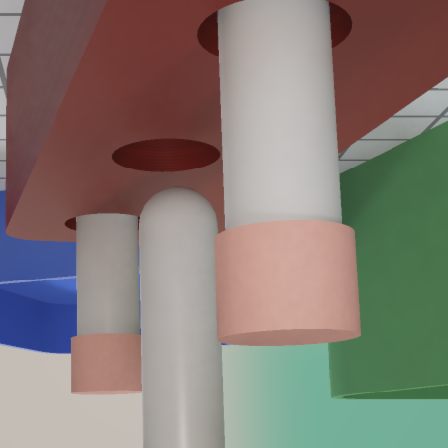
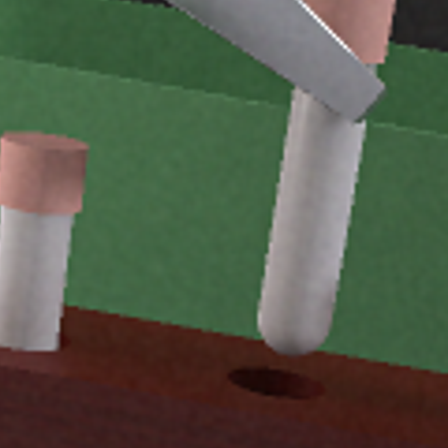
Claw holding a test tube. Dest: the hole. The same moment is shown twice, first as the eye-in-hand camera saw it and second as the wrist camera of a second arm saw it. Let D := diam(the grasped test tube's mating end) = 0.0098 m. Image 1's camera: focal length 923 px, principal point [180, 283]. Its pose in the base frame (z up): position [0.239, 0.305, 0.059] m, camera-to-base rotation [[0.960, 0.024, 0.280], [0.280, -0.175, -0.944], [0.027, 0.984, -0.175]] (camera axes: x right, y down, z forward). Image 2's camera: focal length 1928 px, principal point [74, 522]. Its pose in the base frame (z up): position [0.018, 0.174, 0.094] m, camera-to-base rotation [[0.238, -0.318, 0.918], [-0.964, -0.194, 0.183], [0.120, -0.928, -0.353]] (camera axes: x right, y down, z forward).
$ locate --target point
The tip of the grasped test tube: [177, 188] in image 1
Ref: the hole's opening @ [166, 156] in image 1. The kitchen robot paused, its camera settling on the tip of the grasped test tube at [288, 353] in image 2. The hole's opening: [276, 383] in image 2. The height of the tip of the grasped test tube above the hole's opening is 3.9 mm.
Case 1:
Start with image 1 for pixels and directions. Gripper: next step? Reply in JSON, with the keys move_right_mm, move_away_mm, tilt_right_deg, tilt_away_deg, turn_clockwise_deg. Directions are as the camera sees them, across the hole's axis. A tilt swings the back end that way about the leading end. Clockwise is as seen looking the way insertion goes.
{"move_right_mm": -1.3, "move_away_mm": -1.2, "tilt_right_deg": 0, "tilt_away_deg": 0, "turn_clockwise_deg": 0}
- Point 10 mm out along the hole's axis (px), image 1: [168, 234]
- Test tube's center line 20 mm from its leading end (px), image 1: [181, 348]
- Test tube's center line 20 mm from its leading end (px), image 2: [313, 207]
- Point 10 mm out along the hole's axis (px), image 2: [288, 311]
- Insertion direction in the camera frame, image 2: [-0.12, 0.93, 0.35]
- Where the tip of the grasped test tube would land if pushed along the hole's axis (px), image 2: [284, 381]
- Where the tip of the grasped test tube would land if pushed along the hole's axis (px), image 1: [176, 158]
